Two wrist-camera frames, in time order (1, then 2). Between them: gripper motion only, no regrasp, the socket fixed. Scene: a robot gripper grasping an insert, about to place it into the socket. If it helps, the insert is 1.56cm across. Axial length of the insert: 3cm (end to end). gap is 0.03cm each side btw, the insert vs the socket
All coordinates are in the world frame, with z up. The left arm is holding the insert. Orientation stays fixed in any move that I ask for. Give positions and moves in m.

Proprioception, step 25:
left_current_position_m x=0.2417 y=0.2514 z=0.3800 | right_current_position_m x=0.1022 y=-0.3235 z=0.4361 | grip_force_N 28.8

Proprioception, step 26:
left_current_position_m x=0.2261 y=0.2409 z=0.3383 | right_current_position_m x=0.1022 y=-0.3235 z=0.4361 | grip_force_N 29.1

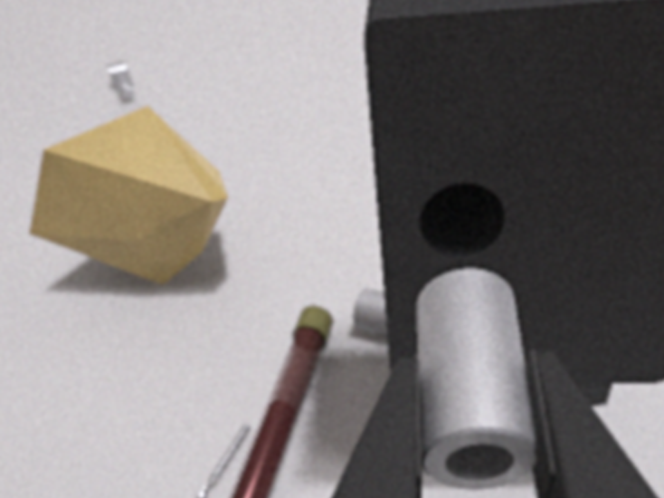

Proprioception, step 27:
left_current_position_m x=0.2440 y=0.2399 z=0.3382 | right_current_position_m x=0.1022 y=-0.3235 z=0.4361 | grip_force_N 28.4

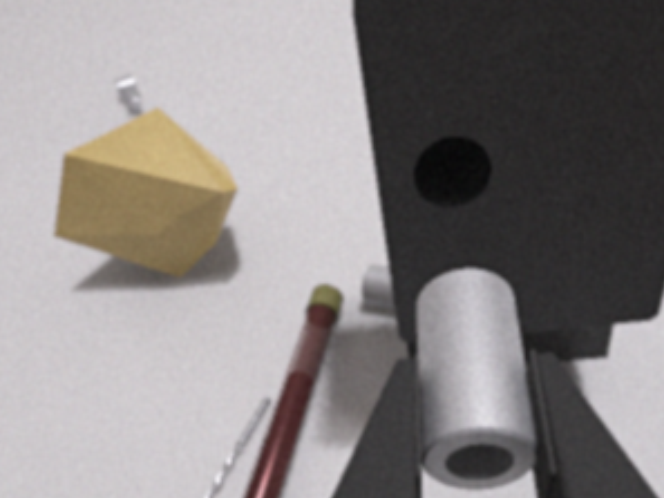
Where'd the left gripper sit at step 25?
x=0.2417 y=0.2514 z=0.3800
